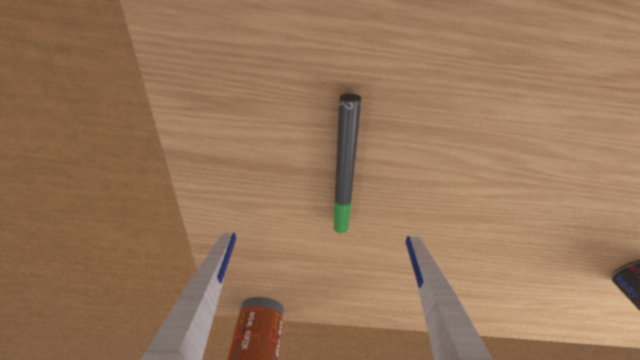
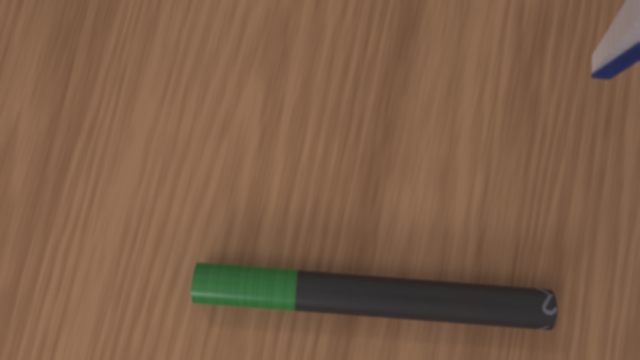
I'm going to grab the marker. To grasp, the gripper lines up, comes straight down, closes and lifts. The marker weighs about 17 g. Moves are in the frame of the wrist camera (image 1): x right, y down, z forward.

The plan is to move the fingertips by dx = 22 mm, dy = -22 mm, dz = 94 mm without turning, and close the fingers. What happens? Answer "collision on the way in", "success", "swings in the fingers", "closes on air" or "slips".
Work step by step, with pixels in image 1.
Open fingertips: (298, 184) and (395, 186)
Their height above the table: 24 mm
Way in: clear.
Between the pads: nothing. They close 7 mm short of it.
Answer: closes on air

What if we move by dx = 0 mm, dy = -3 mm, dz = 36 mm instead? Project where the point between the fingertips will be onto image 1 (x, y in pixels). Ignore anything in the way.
(320, 218)

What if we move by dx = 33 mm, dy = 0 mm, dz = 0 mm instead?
(389, 236)

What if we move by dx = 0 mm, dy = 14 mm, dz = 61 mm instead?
(320, 238)

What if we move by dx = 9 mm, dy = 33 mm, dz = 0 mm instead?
(340, 305)
